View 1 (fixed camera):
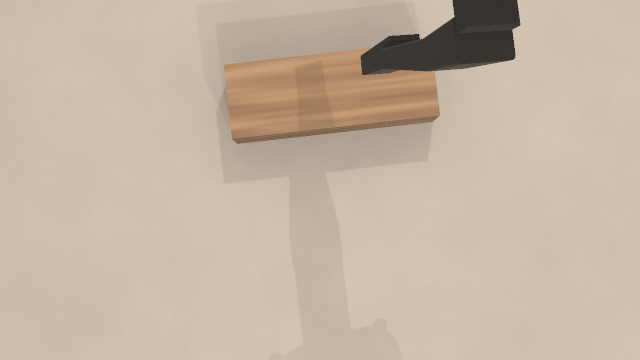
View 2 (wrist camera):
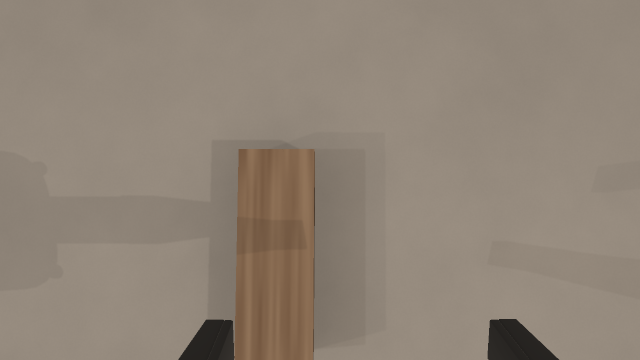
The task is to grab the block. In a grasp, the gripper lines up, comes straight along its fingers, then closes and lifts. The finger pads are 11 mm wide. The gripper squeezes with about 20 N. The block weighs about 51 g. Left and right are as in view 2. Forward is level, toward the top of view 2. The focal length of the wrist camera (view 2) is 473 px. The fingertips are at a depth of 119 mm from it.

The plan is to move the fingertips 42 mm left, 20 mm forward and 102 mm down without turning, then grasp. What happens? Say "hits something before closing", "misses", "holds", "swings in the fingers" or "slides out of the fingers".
holds

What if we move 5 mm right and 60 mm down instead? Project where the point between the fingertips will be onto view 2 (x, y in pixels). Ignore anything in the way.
[359, 298]

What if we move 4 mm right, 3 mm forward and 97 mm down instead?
[351, 278]

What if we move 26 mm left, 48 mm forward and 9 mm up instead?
[255, 144]

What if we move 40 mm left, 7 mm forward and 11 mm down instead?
[211, 302]
